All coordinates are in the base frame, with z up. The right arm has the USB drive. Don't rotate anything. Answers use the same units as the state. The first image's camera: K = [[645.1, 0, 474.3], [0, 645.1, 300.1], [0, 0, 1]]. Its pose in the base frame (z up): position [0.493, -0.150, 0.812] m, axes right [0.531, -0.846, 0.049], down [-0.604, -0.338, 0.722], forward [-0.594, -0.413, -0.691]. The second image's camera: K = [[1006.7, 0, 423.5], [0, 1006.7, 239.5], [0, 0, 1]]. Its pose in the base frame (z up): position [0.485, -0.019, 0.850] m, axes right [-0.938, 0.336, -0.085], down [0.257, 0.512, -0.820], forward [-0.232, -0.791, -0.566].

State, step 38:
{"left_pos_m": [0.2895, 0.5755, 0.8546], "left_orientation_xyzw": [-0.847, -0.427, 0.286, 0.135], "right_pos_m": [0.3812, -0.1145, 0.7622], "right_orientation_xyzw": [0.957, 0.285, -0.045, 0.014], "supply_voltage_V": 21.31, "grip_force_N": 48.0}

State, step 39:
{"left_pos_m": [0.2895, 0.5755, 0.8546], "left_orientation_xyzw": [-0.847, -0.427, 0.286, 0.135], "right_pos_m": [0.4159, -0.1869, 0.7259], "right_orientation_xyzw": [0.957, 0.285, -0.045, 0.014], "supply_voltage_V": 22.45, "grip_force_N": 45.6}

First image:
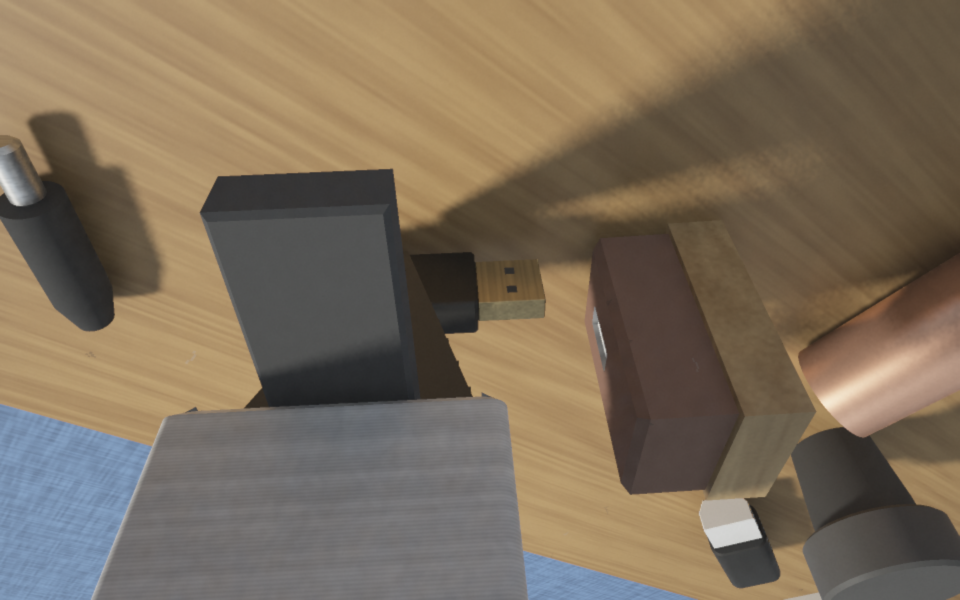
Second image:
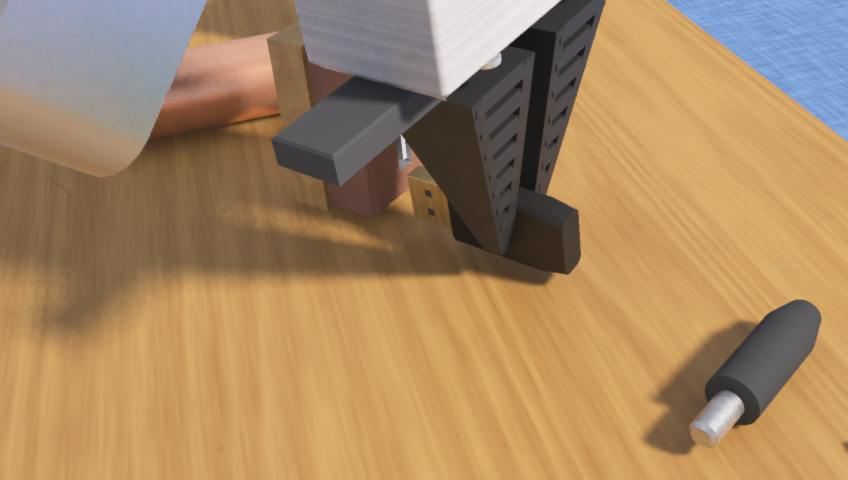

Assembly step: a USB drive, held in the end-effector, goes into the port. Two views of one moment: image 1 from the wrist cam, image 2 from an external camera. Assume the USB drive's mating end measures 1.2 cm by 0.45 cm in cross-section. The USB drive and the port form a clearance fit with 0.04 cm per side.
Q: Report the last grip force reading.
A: 45.6 N
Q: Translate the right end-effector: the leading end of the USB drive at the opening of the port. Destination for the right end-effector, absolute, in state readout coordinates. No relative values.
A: [0.4134, -0.2020, 0.7301]
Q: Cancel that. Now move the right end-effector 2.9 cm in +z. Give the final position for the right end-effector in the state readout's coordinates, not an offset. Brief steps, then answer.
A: Now at [0.4159, -0.1869, 0.7259]
Move by [0.0000, 0.0000, 0.0290]
x: 0.4159 + 0.0000 = 0.4159
y: -0.1869 + 0.0000 = -0.1869
z: 0.7259 + 0.0290 = 0.7549
Answer: [0.4159, -0.1869, 0.7549]
